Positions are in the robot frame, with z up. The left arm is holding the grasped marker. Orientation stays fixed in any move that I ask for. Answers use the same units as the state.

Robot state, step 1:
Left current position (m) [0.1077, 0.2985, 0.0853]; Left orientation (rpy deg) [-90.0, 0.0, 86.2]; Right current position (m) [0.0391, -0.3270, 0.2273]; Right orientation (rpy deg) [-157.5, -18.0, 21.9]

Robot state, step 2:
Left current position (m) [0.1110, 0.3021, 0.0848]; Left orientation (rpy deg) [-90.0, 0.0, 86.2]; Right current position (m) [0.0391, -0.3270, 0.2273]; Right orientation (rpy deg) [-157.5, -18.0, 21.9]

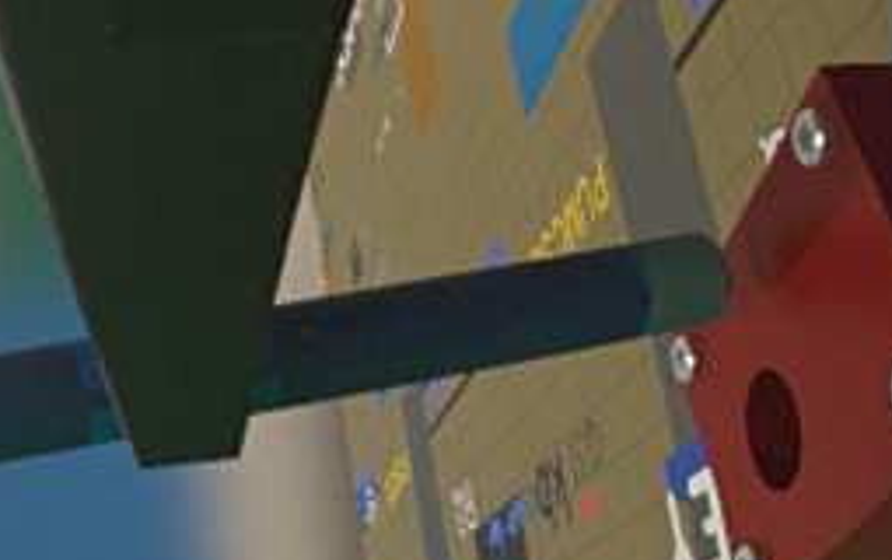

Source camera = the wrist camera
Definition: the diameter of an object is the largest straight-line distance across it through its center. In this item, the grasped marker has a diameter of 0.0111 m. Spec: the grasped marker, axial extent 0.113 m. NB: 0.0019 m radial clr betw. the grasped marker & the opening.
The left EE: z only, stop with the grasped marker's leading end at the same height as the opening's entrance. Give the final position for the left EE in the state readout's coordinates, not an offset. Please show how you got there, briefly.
Now at [0.1110, 0.3021, 0.0848]
Move by [0.0000, 0.0000, -0.0053]
x: 0.1110 + 0.0000 = 0.1110
y: 0.3021 + 0.0000 = 0.3021
z: 0.0848 - 0.0053 = 0.0795
Final answer: [0.1110, 0.3021, 0.0795]
